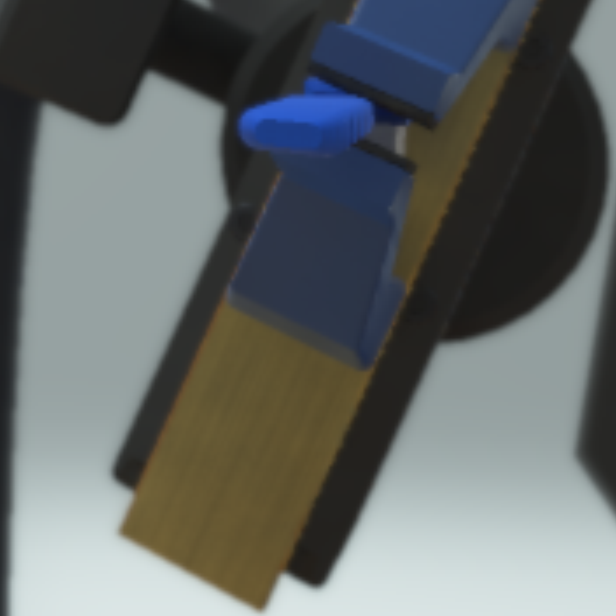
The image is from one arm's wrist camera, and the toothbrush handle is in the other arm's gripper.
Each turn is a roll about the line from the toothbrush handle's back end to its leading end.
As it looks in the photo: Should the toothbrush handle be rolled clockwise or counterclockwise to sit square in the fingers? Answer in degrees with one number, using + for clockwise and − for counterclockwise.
+19
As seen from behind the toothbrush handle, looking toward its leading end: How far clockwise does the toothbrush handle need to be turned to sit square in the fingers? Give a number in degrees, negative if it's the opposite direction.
-19
